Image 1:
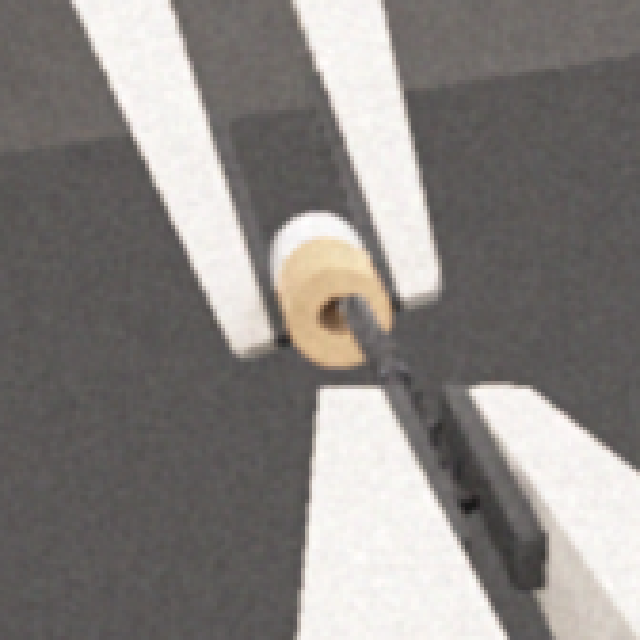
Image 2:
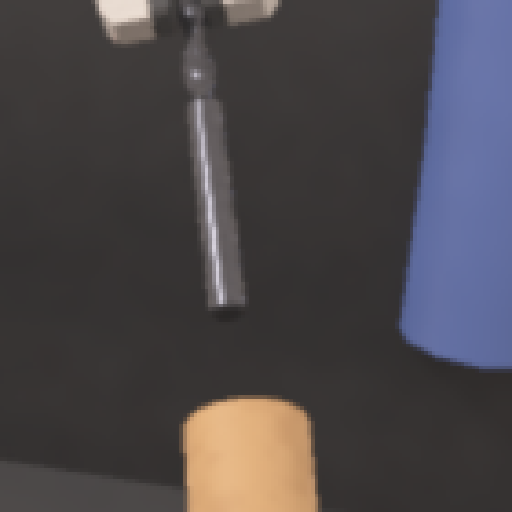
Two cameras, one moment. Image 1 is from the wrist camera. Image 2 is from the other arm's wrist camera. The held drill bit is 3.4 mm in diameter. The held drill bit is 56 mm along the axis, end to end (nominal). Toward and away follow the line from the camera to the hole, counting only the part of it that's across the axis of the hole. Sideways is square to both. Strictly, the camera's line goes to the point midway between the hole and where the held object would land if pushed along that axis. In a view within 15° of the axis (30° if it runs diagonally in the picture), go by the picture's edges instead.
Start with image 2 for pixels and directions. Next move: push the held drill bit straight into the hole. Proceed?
Not yet. Tilt the held drill bit's tail end 2° right, pivoting on its leading end. Shift the held drill bit 0.9 mm right and 4.1 mm farther from the camera. Then push it straight in.
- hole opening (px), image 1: (339, 317)
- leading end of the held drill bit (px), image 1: (353, 307)
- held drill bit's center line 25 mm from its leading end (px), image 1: (395, 381)
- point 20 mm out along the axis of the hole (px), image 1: (360, 372)
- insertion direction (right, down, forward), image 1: [0.00, -0.19, 0.98]
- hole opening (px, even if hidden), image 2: (246, 427)
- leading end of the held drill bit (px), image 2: (228, 314)
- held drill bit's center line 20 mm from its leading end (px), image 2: (208, 146)
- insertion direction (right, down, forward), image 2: [0.00, 0.87, -0.50]
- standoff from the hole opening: 10.2 mm
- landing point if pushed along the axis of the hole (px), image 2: (234, 408)
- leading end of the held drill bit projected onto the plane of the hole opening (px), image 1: (342, 282)

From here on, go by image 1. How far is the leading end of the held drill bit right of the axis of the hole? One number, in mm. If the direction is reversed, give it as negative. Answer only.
1.9

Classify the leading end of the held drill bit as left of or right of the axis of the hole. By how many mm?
1.9 mm right
